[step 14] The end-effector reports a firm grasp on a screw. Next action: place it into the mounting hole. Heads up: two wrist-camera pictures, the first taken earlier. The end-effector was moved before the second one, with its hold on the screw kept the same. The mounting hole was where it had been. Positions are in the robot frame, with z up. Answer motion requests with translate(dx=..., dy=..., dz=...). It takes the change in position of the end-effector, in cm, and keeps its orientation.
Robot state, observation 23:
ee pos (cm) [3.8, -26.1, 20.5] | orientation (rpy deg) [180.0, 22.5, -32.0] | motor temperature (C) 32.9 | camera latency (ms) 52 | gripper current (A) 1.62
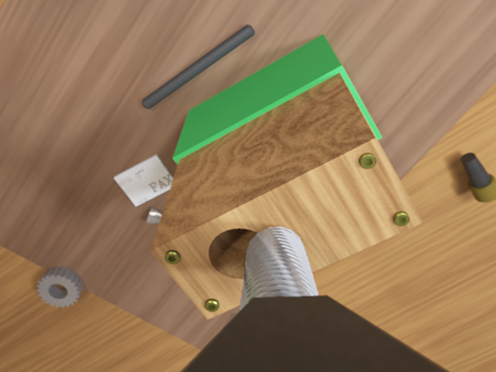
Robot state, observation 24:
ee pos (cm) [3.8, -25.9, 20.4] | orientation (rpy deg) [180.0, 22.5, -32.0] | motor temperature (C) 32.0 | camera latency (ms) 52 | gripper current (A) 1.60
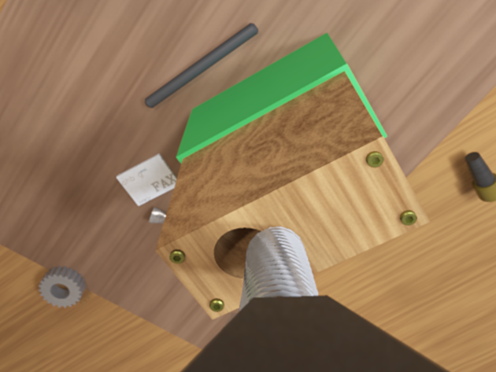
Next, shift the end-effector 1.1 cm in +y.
translate(dx=0.0, dy=1.1, dz=0.0)

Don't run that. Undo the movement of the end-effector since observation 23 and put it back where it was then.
translate(dx=0.0, dy=-0.2, dz=0.1)
